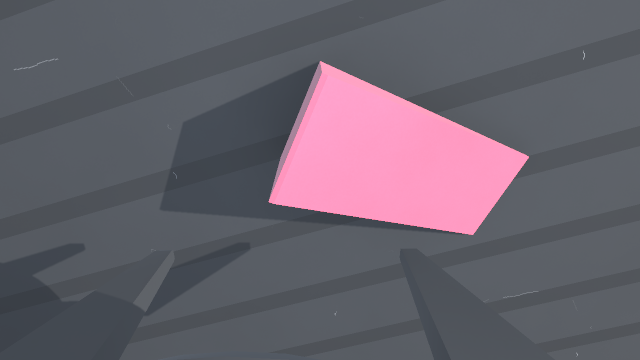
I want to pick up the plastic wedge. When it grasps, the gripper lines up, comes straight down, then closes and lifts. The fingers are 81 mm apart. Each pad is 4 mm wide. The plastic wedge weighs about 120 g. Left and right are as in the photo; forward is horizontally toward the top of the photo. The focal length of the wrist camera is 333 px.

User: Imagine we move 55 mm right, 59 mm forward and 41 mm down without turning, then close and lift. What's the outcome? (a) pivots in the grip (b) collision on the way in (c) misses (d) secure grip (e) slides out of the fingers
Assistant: b

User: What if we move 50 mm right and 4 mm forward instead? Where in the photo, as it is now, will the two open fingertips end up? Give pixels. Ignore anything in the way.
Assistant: (314, 243) and (541, 241)

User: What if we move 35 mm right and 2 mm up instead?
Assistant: (272, 257) and (500, 255)

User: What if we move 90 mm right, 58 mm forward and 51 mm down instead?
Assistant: (407, 68) and (593, 68)

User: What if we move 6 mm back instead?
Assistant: (176, 267) and (398, 266)
